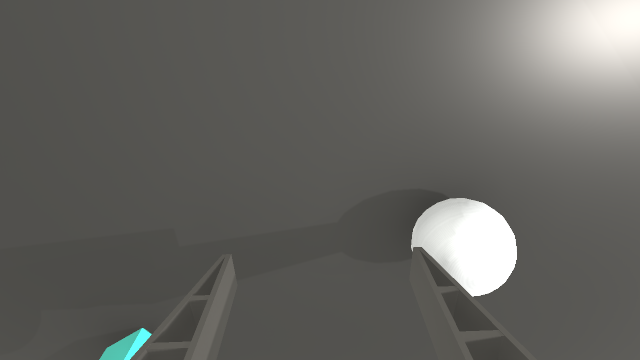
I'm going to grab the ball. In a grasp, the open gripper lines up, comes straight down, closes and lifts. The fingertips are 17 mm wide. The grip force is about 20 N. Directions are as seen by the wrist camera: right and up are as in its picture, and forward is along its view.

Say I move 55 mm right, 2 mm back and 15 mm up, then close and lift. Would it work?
Yes.

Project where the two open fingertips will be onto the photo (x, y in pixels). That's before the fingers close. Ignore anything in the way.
(369, 233) and (548, 226)

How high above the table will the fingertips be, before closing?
22 mm

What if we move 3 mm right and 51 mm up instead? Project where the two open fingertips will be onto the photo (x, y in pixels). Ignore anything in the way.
(240, 146) and (417, 139)

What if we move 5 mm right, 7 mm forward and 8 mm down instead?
(250, 283) and (418, 276)

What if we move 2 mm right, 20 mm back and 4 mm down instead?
(224, 298) and (434, 290)

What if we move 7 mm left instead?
(216, 270) and (393, 263)
